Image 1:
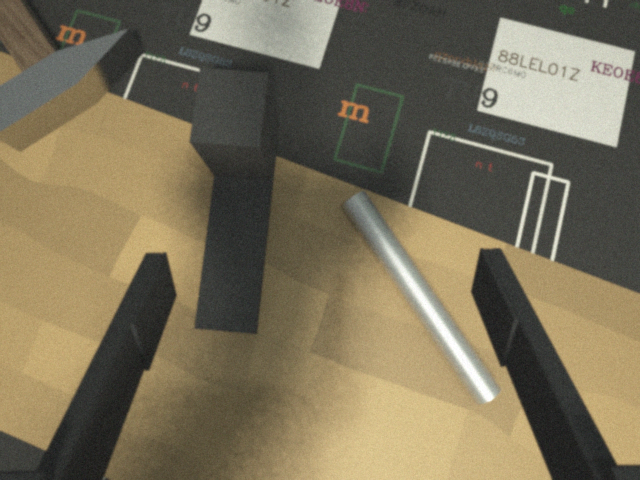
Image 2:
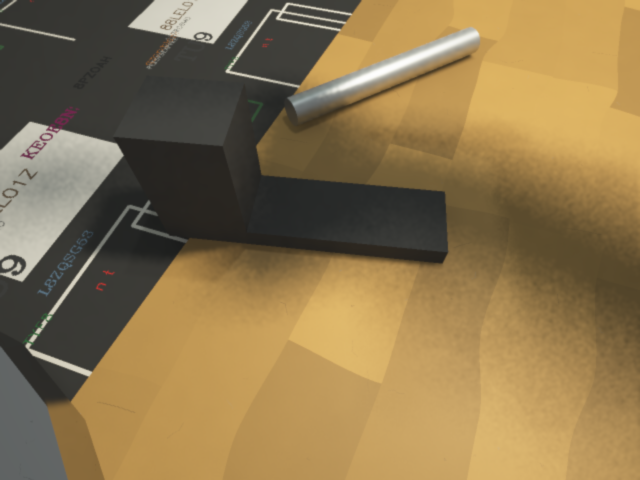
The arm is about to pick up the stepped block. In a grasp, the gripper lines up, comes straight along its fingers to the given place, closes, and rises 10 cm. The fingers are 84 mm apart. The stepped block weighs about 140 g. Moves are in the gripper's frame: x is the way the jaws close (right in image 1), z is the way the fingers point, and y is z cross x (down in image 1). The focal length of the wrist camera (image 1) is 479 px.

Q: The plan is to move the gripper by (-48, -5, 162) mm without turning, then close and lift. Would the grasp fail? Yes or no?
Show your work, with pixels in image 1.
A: Open fingertips: (157, 83) and (309, 81)
Their height above the table: 71 mm
Way in: clear.
The fingers overlap it by 7 mm from their tips.
Width at the pads: 38 mm
Once gripped, the pads press on it about 10° from head-on.
Weight: about 140 g
Center of mass: (238, 166)
The pads can hold that.
Answer: No

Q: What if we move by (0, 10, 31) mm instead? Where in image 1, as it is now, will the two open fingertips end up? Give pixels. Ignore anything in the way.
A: (200, 239) and (445, 236)

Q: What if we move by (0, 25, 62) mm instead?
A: (221, 226) and (424, 224)

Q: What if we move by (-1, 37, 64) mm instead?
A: (223, 248) and (418, 246)

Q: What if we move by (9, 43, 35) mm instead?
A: (239, 304) and (456, 301)

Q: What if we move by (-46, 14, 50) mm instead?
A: (89, 222) and (310, 219)

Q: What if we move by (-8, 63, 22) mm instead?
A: (196, 364) and (411, 362)

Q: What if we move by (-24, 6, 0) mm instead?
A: (93, 292) and (387, 288)

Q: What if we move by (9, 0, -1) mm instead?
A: (201, 276) and (507, 272)
